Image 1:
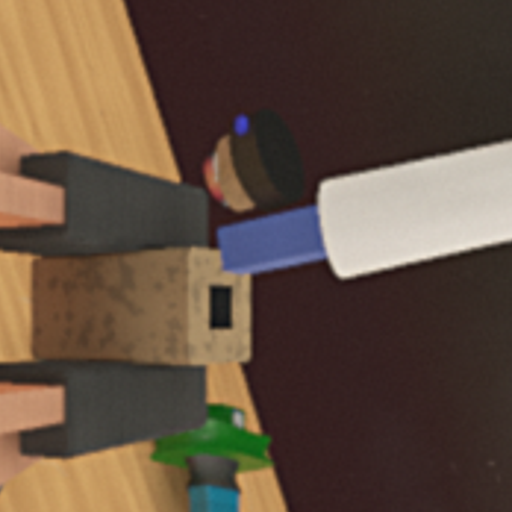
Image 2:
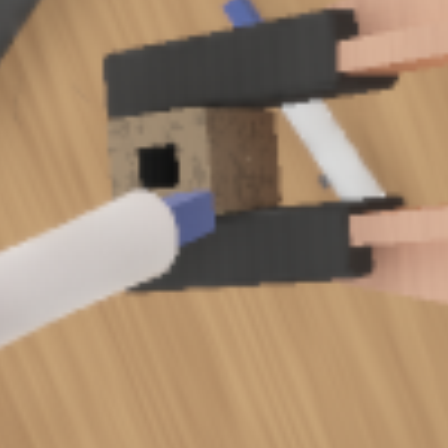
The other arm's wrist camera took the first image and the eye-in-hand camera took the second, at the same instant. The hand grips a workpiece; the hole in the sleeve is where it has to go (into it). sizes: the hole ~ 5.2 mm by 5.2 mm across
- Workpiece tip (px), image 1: x=229, y=252
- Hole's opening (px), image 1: x=220, y=306
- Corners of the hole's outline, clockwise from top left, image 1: x=208, y=283, x=232, y=285, x=232, y=329, x=208, y=329
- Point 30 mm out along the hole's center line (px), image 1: x=487, y=304
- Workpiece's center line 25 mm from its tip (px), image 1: x=473, y=198
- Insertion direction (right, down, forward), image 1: [-0.80, 0.00, 0.61]
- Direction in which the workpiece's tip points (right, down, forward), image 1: [-0.86, 0.16, 0.49]
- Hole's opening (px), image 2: x=158, y=167
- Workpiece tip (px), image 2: x=197, y=210
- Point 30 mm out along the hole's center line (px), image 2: x=39, y=173
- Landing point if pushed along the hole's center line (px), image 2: x=214, y=208
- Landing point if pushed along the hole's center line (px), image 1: x=187, y=254
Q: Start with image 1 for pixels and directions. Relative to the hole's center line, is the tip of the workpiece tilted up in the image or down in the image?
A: Down
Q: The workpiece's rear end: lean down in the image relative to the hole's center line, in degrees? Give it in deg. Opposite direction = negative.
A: -8.9
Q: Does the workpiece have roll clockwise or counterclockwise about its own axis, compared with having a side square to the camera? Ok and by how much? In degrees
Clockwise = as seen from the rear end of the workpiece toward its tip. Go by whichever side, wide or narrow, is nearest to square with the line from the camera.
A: Hard to tell from this view: somewhere between 30.0° clockwise and 2.0° counterclockwise. I'd look again from closer, or from another side.
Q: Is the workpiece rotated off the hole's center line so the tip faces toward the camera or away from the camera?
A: Toward
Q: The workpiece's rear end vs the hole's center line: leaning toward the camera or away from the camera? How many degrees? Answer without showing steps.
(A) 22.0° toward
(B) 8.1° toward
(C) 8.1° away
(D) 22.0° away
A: C
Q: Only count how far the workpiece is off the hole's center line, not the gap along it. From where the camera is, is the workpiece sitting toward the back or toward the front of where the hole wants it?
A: front
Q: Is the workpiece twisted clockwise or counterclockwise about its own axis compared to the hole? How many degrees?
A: Can't tell exactly from this view: somewhere between 10.0° clockwise and 21.0° counterclockwise. I'd look again from closer, or from another side.
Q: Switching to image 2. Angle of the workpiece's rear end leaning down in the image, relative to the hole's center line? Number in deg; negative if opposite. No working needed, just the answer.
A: +9.5
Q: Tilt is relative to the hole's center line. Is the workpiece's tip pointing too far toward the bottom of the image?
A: No
